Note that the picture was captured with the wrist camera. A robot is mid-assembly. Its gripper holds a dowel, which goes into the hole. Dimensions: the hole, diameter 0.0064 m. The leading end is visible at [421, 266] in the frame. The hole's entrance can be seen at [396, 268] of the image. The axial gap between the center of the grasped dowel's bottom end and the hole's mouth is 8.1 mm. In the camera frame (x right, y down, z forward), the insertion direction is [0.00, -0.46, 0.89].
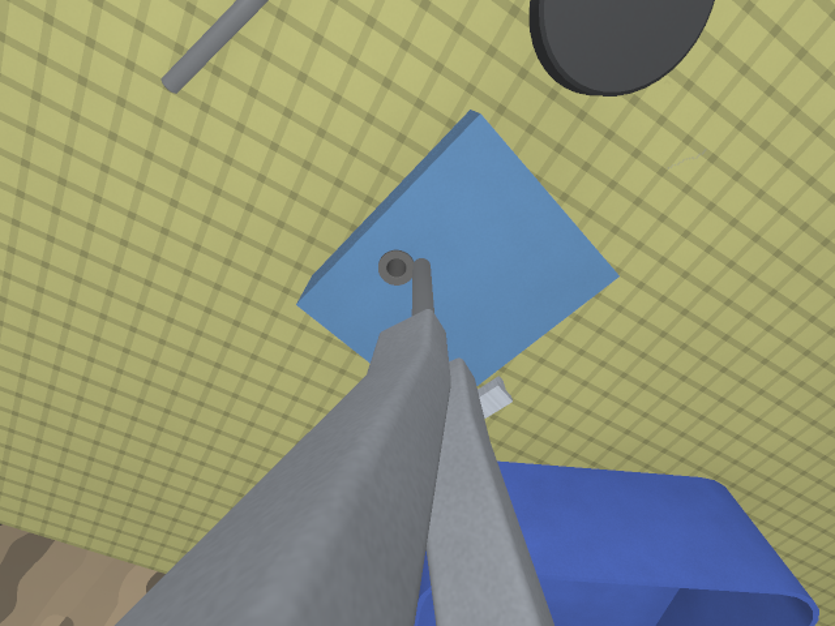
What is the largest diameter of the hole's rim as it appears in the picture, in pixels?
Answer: 19
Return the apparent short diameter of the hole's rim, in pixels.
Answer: 18
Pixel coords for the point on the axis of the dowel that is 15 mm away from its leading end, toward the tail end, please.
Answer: [422, 285]
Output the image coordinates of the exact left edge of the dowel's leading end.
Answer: [414, 265]
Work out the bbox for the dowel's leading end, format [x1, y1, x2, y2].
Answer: [414, 258, 429, 273]
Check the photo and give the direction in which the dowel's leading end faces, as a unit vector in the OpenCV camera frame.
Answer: [0.00, -0.46, 0.89]
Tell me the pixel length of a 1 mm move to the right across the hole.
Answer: 3.0
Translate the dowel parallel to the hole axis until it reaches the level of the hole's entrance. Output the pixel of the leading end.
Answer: [421, 257]
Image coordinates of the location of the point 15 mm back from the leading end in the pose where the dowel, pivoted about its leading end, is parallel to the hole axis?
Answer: [422, 285]
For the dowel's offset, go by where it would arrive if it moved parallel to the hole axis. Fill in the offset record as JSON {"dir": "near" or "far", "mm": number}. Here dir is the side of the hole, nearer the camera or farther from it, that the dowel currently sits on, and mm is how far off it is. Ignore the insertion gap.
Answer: {"dir": "near", "mm": 4.4}
